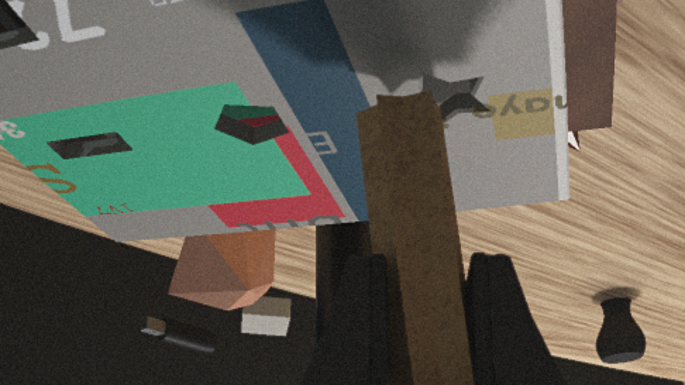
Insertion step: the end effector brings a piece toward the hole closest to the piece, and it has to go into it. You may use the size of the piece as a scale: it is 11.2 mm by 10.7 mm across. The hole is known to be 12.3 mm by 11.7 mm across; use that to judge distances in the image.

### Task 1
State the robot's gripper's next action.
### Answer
Tilt the piece's rear end 6 degrees left and 16 degrees to the near side, pivoting on its leading end. Shift the piece 6.1 mm right and 5.4 mm to the far side. Then push it straight in.
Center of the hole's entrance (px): (445, 99)
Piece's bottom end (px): (399, 104)
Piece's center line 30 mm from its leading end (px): (431, 338)
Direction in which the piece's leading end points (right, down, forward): [-0.13, -0.96, 0.27]
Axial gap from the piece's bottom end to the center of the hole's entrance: 4.4 mm
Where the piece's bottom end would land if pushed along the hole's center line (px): (399, 77)
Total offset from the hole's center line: 8.1 mm
